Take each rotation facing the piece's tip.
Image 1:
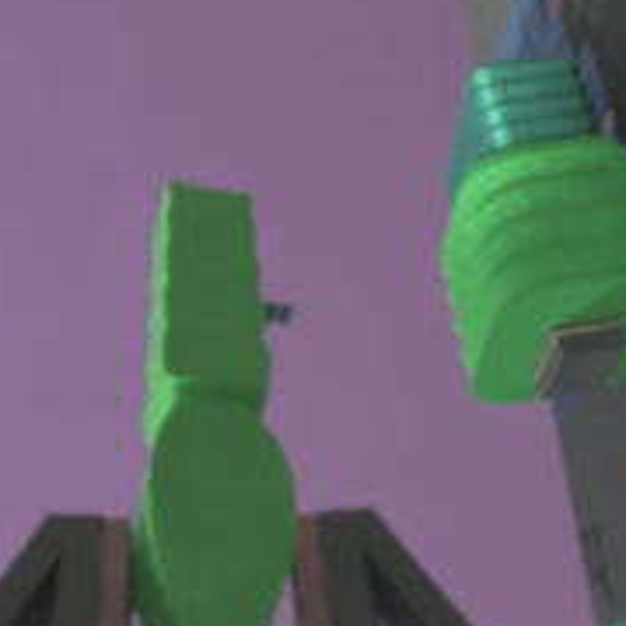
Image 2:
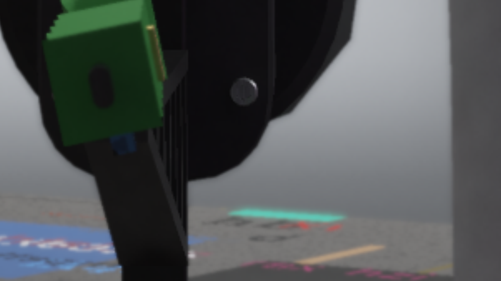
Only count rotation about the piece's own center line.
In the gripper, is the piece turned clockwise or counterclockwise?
counterclockwise
